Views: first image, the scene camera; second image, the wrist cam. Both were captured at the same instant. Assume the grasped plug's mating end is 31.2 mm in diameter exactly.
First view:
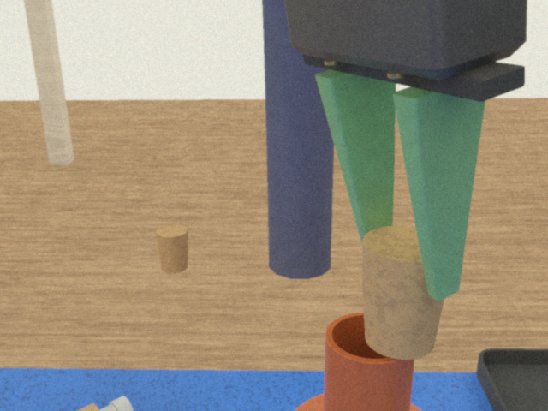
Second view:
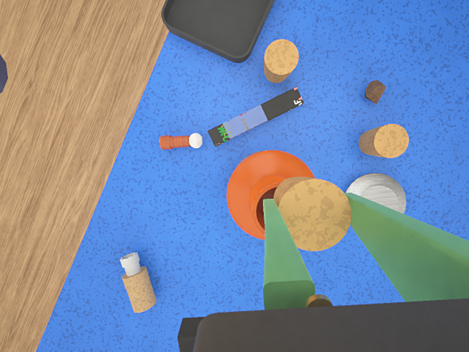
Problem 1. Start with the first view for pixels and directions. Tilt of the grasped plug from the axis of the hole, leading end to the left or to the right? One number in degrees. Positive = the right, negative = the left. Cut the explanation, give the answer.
0
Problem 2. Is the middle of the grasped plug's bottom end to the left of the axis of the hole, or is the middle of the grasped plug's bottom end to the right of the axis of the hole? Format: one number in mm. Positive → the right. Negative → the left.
11.7
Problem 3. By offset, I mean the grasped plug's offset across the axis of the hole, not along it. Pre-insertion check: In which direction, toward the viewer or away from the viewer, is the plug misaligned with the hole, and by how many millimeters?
Toward the viewer, 2.1 mm
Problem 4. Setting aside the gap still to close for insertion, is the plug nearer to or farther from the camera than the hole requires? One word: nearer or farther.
nearer
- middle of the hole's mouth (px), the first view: [370, 335]
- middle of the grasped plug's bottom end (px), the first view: [399, 339]
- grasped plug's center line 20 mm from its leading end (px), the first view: [402, 295]
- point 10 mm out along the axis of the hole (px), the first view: [371, 314]
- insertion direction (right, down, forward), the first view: [0.01, 0.93, 0.36]
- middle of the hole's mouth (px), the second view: [281, 211]
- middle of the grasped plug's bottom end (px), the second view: [296, 199]
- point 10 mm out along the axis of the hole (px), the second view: [283, 215]
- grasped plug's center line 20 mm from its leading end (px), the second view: [303, 205]
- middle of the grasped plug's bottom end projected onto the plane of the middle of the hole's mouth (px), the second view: [295, 198]
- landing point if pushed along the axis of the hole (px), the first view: [399, 341]
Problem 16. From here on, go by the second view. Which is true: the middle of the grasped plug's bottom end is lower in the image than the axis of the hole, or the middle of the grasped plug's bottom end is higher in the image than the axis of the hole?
higher
